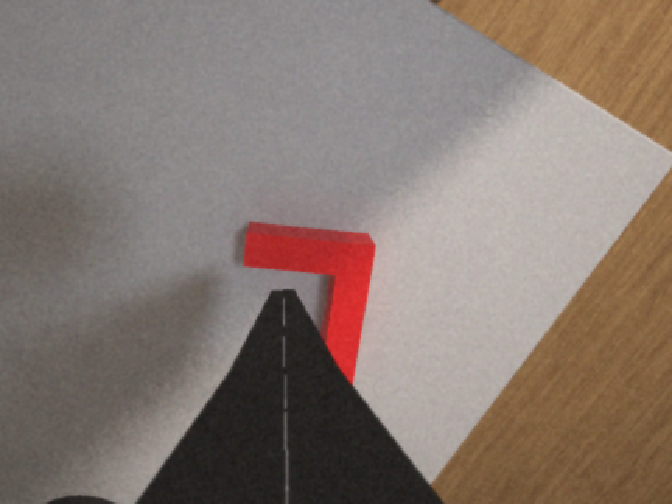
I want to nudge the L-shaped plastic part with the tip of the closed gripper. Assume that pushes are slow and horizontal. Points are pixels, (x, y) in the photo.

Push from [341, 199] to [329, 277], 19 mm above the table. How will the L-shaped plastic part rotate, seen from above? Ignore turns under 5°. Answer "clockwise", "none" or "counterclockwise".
none
